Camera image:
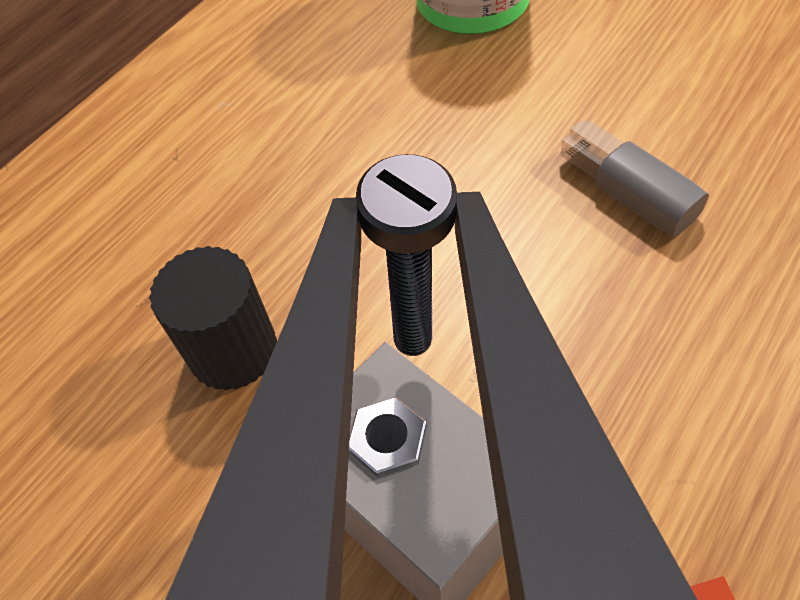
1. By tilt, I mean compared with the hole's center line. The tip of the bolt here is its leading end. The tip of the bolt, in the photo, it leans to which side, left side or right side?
left
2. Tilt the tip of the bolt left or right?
Right
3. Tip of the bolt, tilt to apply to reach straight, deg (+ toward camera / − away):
3.1°
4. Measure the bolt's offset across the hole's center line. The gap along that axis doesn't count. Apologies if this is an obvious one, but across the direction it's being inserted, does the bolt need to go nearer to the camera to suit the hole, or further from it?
nearer
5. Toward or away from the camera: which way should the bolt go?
Toward the camera
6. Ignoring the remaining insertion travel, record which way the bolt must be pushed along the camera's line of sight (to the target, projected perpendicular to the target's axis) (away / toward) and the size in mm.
Toward, 15.6 mm
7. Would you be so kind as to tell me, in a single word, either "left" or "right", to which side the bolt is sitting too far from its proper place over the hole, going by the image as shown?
right
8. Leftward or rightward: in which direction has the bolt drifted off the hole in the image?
Rightward
